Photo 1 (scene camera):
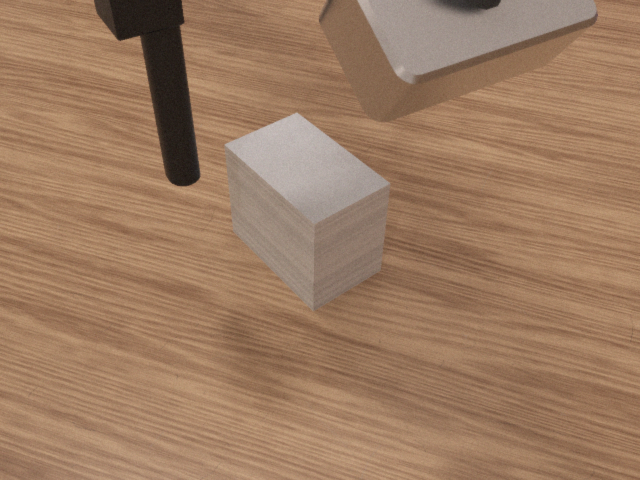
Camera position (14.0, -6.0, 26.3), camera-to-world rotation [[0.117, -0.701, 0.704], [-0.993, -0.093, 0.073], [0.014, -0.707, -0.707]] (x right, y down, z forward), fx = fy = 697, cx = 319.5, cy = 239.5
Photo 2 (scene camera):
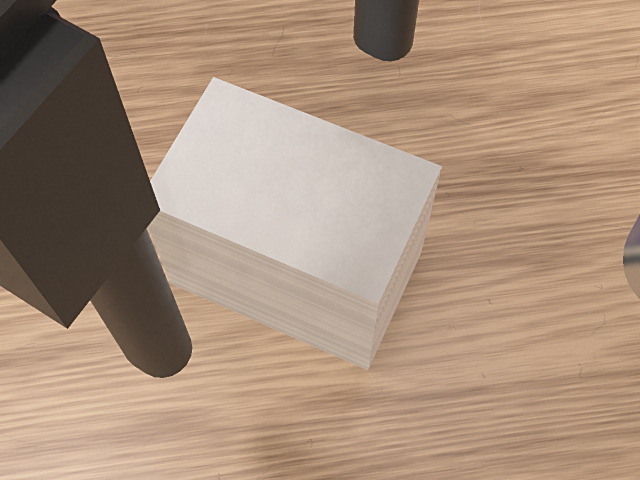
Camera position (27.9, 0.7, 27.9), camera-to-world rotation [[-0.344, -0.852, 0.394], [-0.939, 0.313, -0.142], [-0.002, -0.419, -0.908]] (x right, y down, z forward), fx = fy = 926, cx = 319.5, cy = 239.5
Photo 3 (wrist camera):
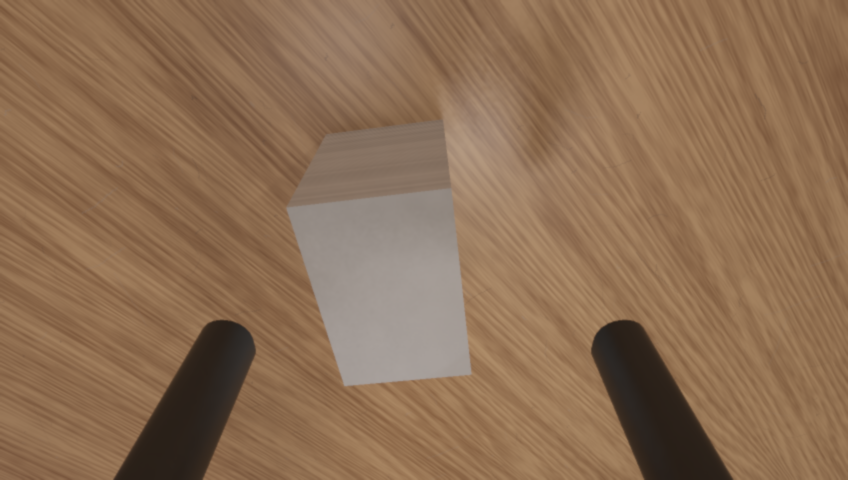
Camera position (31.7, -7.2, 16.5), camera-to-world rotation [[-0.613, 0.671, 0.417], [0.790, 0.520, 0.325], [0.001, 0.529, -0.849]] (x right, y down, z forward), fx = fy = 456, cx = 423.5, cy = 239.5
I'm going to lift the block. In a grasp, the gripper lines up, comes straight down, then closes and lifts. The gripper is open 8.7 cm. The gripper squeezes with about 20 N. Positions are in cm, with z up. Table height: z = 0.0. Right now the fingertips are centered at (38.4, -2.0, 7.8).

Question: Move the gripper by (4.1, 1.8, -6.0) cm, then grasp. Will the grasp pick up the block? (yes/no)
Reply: no
